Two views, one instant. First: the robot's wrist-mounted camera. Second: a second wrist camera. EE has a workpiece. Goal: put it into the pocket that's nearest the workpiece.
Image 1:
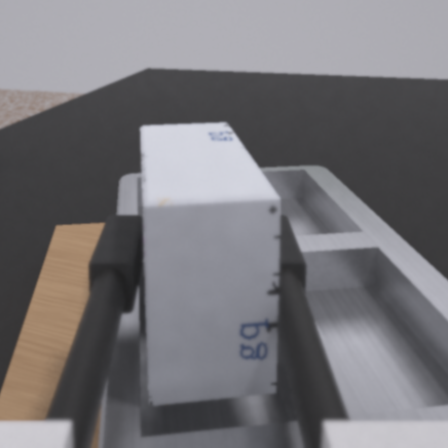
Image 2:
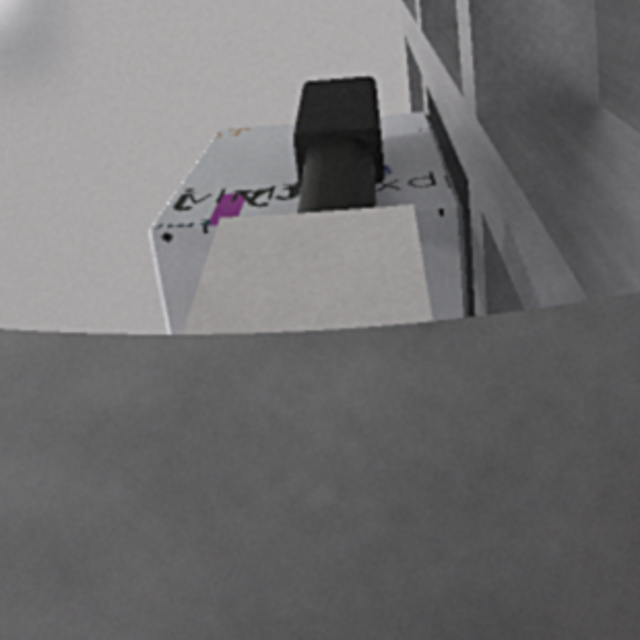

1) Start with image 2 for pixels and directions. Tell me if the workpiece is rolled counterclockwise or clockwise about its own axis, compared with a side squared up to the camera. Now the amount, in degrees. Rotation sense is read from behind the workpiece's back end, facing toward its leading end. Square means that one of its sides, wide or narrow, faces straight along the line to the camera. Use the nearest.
clockwise, 22°

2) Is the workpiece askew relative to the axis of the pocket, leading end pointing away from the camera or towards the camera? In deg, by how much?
0°

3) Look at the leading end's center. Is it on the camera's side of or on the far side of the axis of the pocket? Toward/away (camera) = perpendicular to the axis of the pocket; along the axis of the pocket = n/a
far side

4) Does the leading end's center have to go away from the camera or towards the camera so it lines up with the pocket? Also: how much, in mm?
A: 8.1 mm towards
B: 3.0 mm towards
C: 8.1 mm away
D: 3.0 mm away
B

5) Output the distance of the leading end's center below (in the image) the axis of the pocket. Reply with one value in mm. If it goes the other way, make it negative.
0.9

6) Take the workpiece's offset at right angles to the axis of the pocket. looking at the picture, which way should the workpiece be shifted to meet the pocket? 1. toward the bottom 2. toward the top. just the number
2

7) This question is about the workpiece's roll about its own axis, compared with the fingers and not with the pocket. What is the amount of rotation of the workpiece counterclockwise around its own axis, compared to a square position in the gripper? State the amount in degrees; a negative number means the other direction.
7
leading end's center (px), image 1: (197, 317)
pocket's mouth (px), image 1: (206, 323)
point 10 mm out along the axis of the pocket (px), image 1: (206, 286)
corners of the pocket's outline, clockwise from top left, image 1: (138, 262), (244, 255), (313, 419), (140, 437)
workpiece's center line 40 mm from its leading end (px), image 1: (195, 165)
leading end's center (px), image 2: (446, 219)
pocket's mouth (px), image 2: (448, 213)
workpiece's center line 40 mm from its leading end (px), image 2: (215, 236)
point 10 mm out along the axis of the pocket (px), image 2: (388, 219)
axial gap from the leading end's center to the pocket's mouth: 0.2 mm
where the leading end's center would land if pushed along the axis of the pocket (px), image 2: (447, 219)
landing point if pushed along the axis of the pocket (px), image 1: (197, 317)
